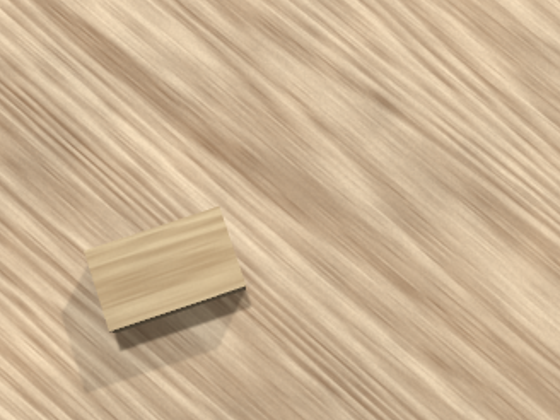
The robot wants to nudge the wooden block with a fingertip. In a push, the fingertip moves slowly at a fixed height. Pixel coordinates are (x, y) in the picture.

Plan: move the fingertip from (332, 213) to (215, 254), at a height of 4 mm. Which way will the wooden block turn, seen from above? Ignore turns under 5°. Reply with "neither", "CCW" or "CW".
neither
